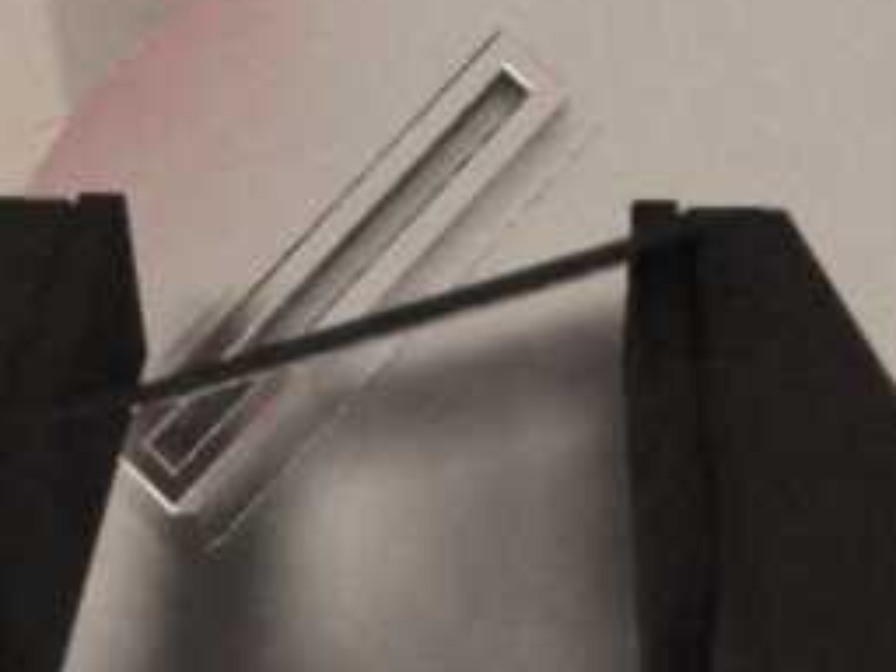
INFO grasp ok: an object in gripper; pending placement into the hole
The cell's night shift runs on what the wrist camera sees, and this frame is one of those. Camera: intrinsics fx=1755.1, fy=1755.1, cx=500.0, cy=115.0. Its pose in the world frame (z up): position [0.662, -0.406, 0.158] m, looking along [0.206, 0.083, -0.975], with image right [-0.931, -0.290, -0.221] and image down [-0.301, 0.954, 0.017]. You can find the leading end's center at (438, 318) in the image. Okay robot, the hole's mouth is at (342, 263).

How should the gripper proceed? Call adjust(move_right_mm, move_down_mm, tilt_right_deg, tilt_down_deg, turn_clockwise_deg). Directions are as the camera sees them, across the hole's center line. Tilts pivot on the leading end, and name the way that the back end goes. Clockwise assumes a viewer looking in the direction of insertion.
adjust(-5.5, -3.5, 2, -6, -31)

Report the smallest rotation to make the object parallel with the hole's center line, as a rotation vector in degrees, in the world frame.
[6, 0, 1]

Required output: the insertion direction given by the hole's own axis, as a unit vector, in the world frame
[0.12, 0.28, -0.95]

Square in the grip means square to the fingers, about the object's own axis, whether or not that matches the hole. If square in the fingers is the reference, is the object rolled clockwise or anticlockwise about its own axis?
anticlockwise

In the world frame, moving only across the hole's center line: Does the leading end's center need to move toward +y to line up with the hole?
no

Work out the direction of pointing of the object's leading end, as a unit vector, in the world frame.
[0.12, 0.18, -0.98]
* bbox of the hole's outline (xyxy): [147, 66, 528, 469]
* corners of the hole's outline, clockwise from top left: (503, 66), (528, 89), (173, 469), (147, 443)
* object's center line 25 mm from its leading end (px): (381, 316)
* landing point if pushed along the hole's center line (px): (442, 327)
